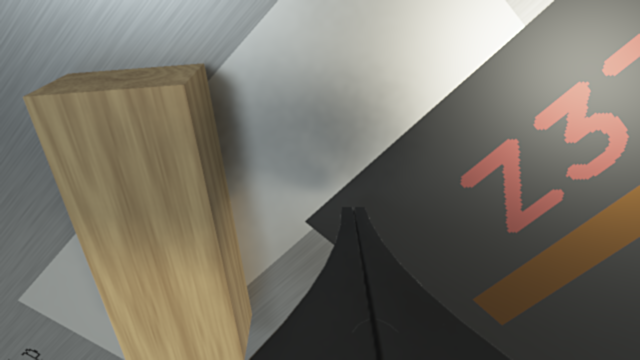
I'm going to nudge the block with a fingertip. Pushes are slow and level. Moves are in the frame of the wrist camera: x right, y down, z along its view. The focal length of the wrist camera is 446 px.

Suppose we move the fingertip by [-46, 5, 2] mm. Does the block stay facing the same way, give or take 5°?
Yes

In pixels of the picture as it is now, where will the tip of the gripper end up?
[174, 232]

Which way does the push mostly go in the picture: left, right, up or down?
left

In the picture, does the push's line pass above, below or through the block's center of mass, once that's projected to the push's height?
Through it
